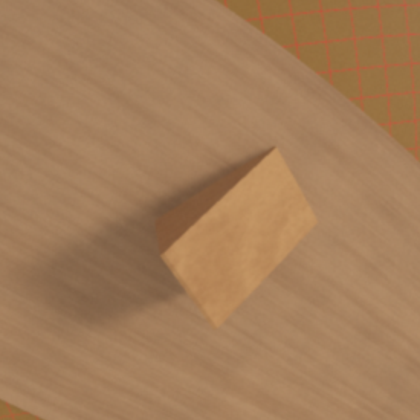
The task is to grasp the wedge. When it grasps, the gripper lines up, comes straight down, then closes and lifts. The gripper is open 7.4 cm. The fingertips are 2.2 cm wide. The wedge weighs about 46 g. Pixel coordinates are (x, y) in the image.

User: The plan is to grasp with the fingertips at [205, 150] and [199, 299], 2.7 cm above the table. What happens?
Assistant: A finger hits the wedge on the way in.
